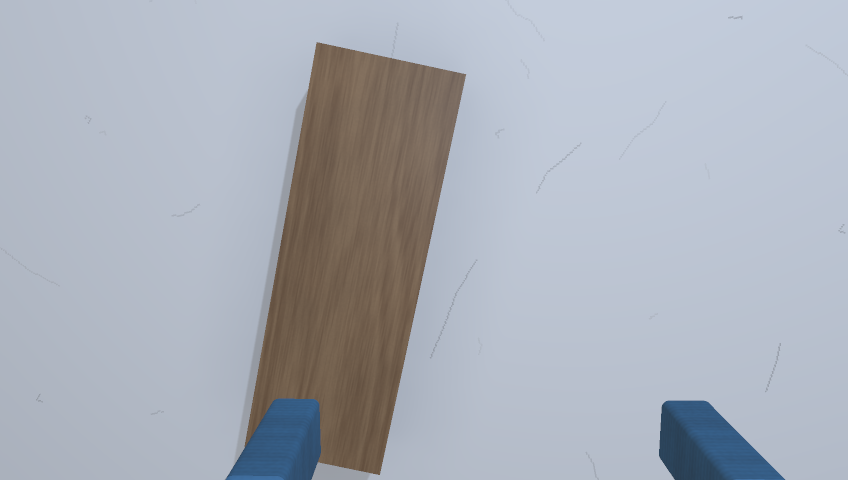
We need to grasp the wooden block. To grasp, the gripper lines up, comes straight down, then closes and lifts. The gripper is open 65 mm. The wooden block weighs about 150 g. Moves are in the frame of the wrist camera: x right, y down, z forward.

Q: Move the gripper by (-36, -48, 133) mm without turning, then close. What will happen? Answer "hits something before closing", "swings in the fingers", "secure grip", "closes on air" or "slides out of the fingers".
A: secure grip

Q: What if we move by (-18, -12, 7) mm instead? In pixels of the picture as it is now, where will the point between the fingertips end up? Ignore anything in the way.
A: (395, 359)

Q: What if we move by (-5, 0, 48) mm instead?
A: (451, 377)

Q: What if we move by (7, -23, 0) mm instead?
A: (526, 309)

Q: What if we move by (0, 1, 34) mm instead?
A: (475, 392)
